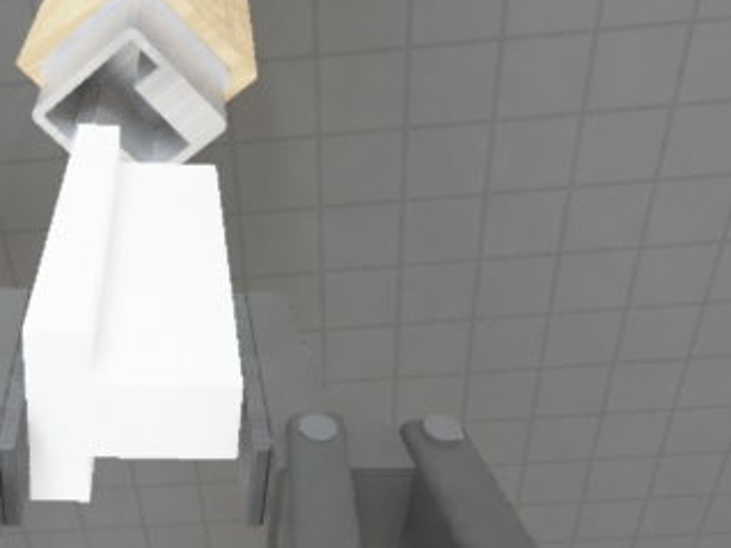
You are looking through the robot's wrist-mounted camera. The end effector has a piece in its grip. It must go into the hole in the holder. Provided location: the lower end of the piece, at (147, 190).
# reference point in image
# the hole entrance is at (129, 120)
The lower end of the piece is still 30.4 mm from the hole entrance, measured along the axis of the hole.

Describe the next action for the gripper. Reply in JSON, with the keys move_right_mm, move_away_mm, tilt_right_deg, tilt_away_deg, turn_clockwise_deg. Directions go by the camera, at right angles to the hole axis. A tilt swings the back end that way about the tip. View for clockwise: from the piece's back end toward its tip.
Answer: {"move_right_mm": -5.9, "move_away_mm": 0.5, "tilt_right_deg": -1, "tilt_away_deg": 8, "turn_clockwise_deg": 46}
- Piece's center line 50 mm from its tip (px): (139, 322)
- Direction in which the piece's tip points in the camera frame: [-0.02, -0.44, 0.90]
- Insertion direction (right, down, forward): [0.01, -0.56, 0.83]
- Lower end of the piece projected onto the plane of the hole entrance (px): (154, 121)
